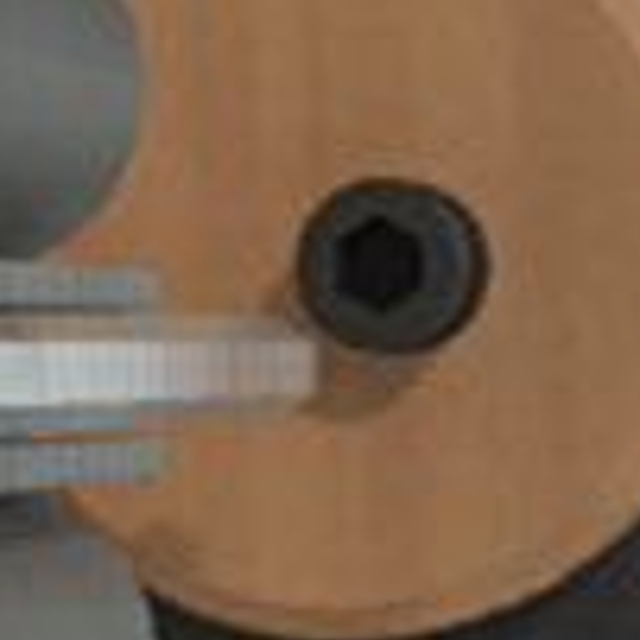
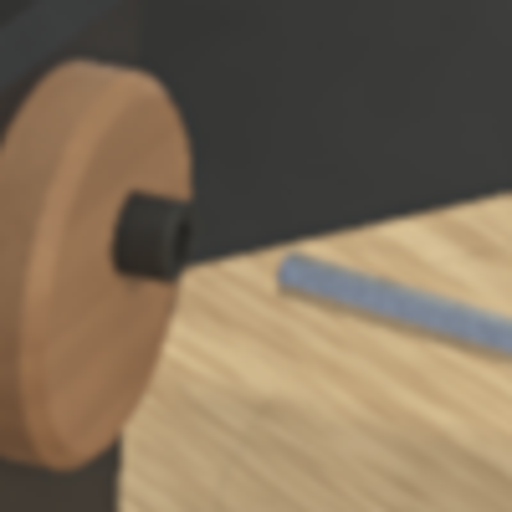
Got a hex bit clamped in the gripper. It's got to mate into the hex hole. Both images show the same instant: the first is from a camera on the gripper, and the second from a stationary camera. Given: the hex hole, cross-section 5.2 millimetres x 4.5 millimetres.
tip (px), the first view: [273, 367]
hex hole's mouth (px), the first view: [379, 264]
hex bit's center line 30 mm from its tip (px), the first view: [24, 374]
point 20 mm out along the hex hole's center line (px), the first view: [283, 255]
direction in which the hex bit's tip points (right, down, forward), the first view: [0.43, 0.01, 0.90]
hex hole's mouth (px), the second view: [182, 242]
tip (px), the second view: [282, 272]
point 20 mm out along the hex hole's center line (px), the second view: [367, 279]
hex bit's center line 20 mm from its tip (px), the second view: [464, 327]
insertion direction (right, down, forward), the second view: [-0.95, -0.18, 0.25]
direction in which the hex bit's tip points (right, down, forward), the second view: [-0.94, -0.27, 0.21]
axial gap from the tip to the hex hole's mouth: 9 mm
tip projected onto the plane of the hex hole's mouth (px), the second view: [198, 255]
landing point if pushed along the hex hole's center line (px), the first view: [318, 366]
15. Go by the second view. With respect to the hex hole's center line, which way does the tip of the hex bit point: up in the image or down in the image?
up
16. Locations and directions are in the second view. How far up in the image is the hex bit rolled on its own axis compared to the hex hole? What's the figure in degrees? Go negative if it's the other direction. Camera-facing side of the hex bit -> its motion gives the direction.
+1.6
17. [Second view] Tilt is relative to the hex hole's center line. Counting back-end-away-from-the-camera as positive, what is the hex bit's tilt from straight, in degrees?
2.6 degrees
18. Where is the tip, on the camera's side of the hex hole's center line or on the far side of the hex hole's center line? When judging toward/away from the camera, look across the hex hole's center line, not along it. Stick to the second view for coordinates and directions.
far side
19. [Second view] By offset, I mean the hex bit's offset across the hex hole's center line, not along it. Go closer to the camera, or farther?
Closer.
